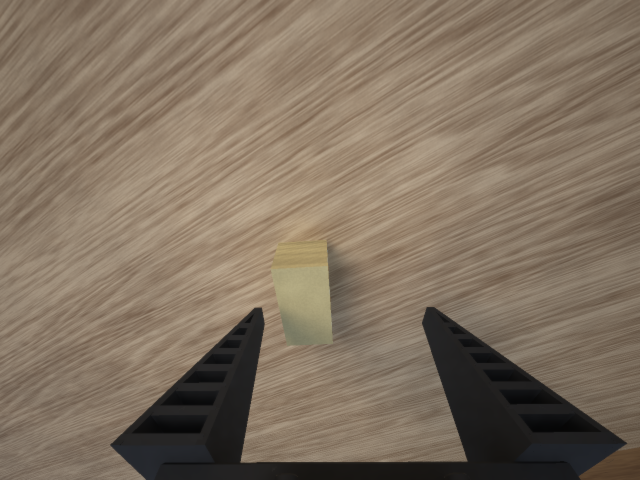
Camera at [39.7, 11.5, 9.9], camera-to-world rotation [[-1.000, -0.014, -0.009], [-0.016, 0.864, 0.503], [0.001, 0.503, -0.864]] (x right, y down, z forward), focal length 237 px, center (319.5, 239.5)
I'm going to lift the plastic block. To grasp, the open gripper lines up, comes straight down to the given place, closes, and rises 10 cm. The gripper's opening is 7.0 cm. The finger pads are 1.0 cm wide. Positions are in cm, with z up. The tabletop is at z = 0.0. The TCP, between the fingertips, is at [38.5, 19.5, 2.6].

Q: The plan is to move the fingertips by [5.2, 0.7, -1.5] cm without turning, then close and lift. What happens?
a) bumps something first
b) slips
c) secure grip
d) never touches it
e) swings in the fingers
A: a

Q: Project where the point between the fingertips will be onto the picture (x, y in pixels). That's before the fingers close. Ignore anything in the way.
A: [236, 299]

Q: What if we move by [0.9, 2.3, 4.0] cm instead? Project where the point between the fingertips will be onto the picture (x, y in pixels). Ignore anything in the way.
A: [323, 453]

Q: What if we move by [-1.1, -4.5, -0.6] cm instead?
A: [381, 215]
